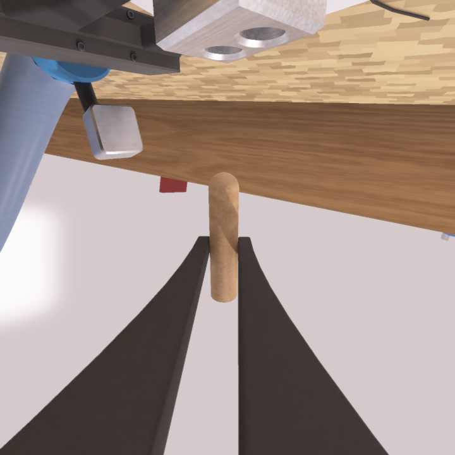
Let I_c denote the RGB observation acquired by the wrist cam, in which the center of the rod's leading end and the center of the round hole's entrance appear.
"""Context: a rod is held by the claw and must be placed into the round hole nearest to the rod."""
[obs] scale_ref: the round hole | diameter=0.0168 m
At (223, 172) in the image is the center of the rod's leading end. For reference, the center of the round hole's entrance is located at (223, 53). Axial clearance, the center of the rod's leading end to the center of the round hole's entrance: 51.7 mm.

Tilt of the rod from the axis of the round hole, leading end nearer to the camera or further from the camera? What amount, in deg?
0 deg

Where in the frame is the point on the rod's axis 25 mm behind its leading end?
(223, 219)

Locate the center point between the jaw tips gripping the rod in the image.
(224, 242)

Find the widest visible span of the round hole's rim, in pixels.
38

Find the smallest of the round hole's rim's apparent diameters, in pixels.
12

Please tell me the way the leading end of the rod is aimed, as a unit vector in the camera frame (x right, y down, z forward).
[0.00, -0.94, -0.33]

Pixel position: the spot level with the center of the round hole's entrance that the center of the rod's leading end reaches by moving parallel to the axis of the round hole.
(223, 53)
